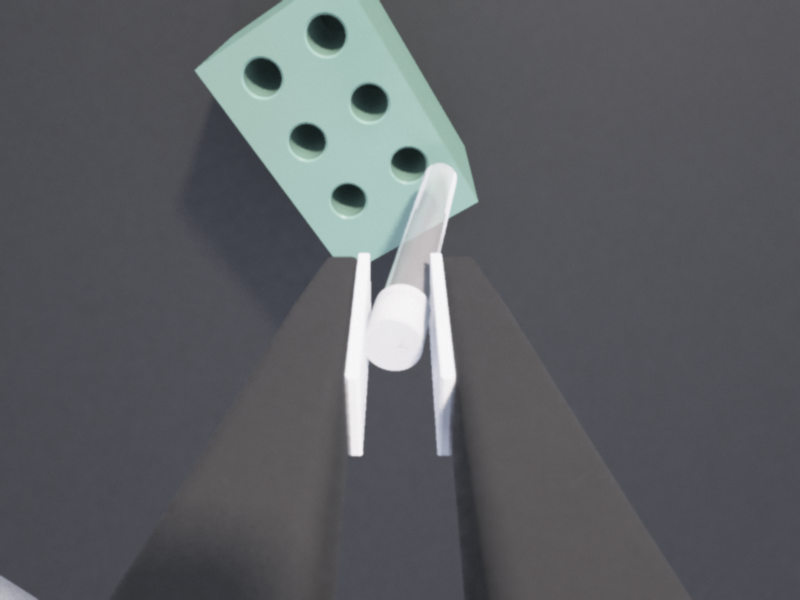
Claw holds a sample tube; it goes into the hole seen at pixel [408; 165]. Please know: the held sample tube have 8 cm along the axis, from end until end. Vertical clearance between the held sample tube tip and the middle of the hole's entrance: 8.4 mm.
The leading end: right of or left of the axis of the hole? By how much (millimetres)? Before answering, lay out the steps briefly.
Leading end at (440, 177), hole at (408, 165)
Gap along the axis ≈ 8.4 mm
Pushed straight in, it lands at (439, 166)
Its miss has a component of 30.4 px right
Scale that way ≈ 3.62 px/mm
Offset = 30.4 / 3.62 = 8.4 mm
Answer: 8.4 mm right

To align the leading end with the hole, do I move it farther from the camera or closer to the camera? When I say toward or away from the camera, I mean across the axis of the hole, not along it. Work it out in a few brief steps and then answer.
Leading end at (440, 177), hole at (408, 165)
Gap along the axis ≈ 8.4 mm
Pushed straight in, it lands at (439, 166)
Its miss has a component of 3.9 px farther from the camera
Scale that way ≈ 3.47 px/mm
Offset = 3.9 / 3.47 = 1.1 mm
Answer: closer

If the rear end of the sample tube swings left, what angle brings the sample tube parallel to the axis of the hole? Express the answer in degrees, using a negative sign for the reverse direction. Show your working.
Leading end at (440, 177)
50 mm back along its center line: (415, 264)
If it were straight, that would be at (452, 264)
The difference has a component of 37.3 px left
At about 4.87 px/mm, that's 37.3 / 4.87 = 7.7 mm
Its rear end leans asin(7.7 / 50) = 9° that way, so its leading end points right
Answer: -9

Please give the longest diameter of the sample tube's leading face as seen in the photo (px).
30

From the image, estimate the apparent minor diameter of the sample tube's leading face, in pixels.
28

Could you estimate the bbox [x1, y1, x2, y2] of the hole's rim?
[390, 148, 426, 182]

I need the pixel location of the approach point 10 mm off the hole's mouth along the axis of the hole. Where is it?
(409, 178)

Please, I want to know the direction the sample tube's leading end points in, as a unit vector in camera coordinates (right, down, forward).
[0.15, -0.51, 0.85]
